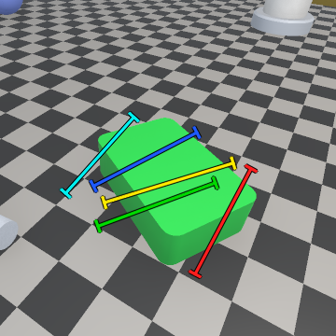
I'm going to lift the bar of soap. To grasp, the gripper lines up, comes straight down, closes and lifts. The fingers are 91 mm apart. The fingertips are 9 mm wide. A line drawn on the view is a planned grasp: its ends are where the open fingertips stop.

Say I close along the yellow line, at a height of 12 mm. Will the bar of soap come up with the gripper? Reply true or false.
true
